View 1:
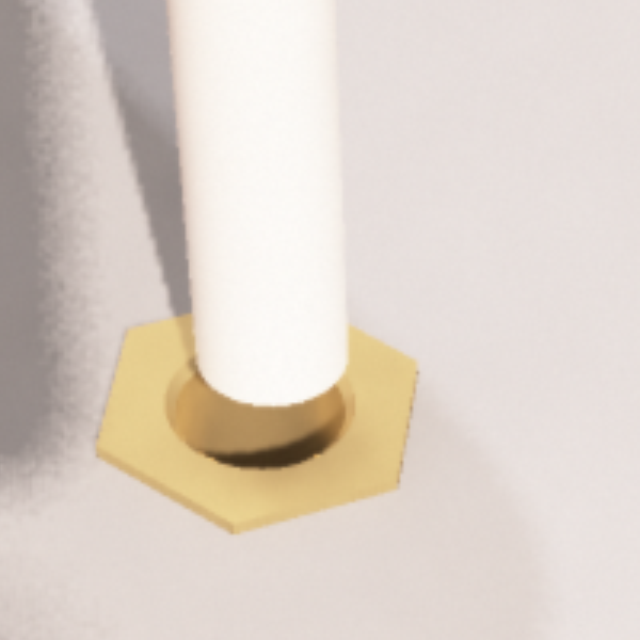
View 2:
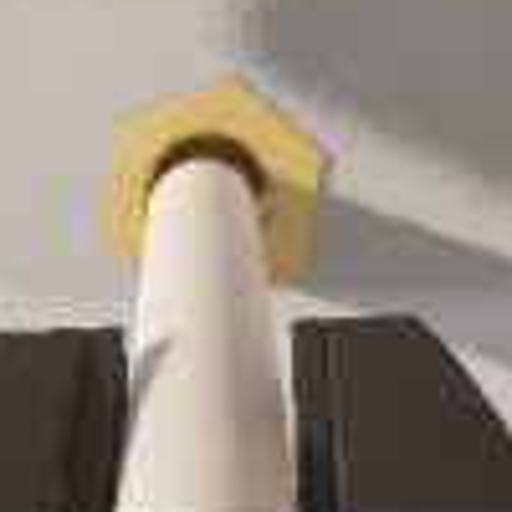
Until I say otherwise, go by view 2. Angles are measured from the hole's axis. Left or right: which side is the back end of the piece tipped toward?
Right

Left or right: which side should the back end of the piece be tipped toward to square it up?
Left

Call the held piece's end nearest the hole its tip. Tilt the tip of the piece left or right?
Right

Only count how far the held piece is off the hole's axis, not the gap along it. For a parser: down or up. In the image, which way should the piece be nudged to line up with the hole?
up

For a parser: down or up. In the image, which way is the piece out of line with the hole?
down

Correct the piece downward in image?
No
